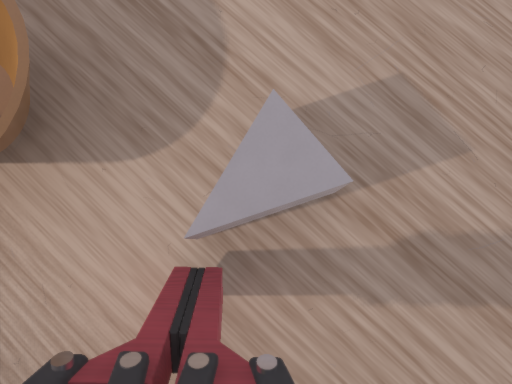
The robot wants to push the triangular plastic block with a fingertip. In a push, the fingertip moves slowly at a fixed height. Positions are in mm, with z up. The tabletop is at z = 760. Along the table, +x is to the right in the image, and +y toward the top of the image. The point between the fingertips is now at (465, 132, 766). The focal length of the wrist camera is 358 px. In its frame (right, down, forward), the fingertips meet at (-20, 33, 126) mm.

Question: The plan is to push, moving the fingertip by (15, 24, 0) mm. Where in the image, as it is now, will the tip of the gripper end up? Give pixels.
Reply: (242, 217)

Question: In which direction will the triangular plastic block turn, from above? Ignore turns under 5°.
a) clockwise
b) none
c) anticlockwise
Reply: a
